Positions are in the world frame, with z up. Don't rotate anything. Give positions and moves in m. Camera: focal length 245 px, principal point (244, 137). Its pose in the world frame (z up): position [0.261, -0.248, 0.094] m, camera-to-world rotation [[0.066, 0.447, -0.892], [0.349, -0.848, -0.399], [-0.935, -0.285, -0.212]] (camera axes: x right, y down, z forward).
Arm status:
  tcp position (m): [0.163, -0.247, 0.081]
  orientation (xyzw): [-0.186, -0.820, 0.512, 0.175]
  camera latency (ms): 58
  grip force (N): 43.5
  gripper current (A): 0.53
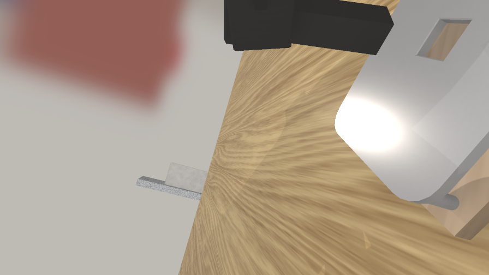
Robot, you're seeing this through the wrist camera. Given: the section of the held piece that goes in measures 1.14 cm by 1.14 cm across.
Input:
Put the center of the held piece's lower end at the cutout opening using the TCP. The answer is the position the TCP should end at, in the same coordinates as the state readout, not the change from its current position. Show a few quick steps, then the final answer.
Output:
Now at [0.163, -0.247, 0.081]
Move by [0.003, 0.005, -0.020]
x: 0.163 + 0.003 = 0.166
y: -0.247 + 0.005 = -0.242
z: 0.081 - 0.020 = 0.061
Answer: [0.166, -0.242, 0.061]
